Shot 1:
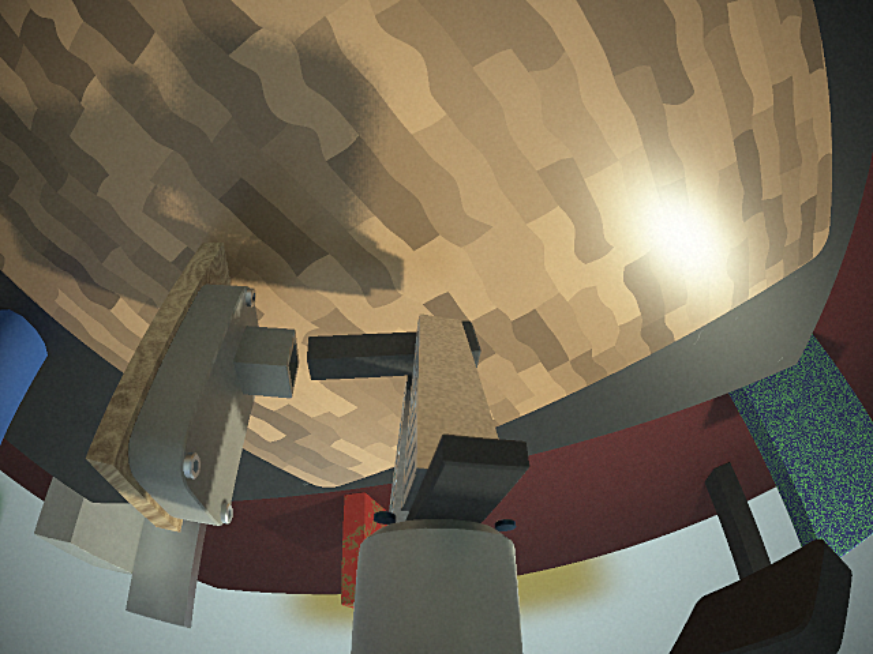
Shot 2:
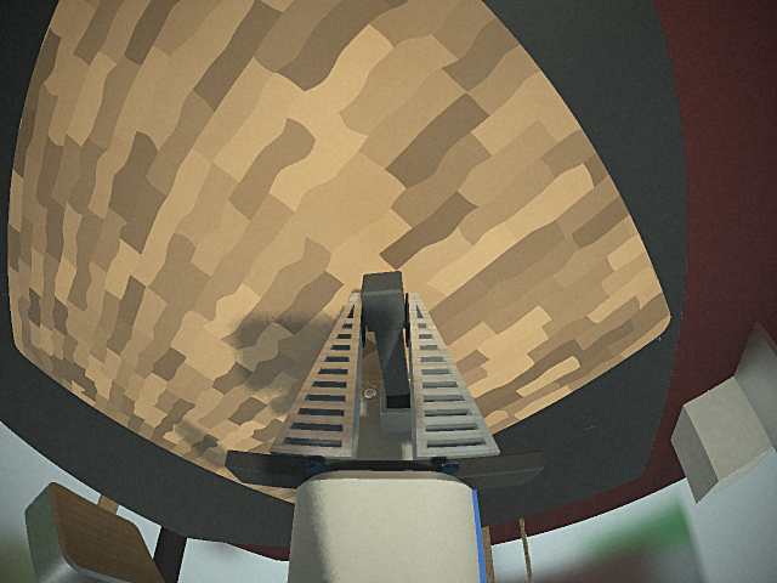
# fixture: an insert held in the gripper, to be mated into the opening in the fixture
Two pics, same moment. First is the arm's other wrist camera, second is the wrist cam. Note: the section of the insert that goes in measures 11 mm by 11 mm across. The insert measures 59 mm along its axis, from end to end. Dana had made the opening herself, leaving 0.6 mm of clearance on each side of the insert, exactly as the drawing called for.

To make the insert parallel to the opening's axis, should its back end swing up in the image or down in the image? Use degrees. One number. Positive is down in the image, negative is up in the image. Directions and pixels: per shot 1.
6
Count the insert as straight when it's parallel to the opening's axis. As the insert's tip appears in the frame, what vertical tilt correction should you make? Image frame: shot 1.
Tip tilted up
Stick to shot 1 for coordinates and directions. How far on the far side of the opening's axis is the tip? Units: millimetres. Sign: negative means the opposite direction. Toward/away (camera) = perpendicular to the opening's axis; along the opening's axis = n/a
2
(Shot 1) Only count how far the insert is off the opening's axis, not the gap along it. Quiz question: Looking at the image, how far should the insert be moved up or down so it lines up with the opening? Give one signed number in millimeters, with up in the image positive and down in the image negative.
-2 mm
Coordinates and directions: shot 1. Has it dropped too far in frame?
No
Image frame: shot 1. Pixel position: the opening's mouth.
(293, 364)
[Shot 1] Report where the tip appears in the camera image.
(309, 358)
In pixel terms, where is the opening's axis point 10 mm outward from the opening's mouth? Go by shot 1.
(321, 366)
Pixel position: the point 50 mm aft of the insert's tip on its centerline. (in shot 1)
(448, 351)
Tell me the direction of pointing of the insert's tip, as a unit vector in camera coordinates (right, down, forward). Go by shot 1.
[-0.98, 0.04, -0.18]
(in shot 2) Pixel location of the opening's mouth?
(397, 398)
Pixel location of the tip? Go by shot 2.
(397, 386)
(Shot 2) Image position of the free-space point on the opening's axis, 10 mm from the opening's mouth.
(397, 386)
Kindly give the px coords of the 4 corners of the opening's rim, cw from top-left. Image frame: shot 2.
(385, 388), (409, 387), (410, 408), (385, 408)
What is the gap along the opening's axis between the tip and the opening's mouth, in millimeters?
5 mm
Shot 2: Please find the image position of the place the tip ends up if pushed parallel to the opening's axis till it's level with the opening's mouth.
(398, 392)
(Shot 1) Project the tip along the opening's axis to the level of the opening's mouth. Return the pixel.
(295, 357)
